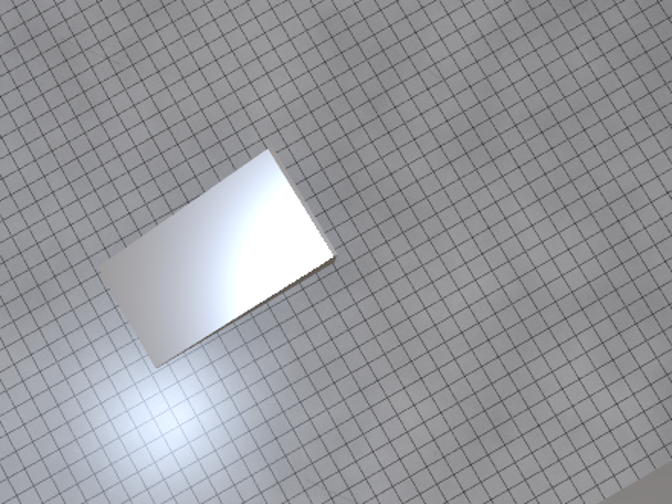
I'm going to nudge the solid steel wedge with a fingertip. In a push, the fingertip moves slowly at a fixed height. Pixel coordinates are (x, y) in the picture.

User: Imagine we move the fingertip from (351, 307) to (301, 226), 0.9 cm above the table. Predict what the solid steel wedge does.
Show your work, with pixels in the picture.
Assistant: In the picture, it goes mostly up.
The center of mass is at (238, 248).
The push's line passes right of the center of mass.
Pushing up, right of the center of mass, turns it counterclockwise.
Answer: It slides, and turns counterclockwise by about 25° (seen from above).
